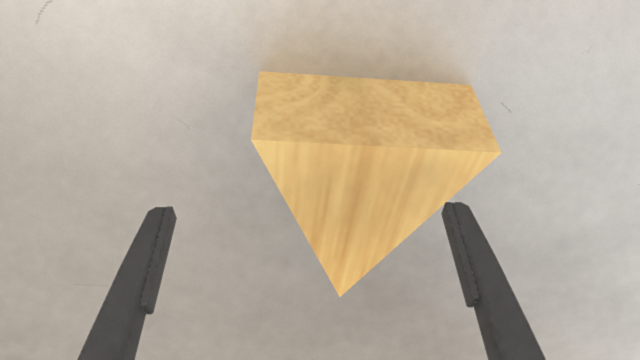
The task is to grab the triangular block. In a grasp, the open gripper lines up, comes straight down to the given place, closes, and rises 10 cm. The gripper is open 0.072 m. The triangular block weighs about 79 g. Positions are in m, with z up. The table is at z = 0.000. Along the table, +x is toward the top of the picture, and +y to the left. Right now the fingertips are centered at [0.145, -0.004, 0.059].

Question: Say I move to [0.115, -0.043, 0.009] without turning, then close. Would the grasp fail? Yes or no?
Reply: Yes

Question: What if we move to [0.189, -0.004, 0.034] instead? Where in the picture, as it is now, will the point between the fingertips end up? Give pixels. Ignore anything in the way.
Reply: [305, 8]

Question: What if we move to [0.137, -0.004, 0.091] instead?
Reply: [312, 337]

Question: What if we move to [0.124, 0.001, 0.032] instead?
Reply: [293, 187]

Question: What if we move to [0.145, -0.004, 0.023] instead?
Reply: [308, 122]

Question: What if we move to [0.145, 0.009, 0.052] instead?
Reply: [261, 191]
